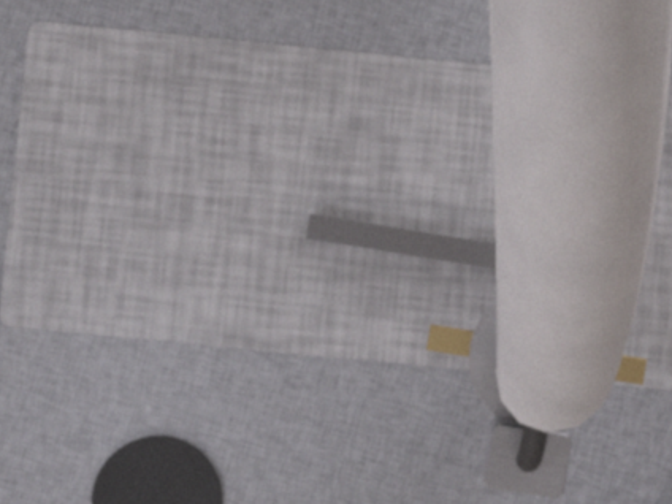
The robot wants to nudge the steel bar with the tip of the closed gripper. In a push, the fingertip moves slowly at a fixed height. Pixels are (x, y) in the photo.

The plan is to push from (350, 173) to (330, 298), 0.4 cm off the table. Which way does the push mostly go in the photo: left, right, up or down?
down

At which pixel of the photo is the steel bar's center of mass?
(440, 247)

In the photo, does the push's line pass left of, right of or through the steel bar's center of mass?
Left of it

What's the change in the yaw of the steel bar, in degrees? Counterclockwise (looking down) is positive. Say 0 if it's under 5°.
30
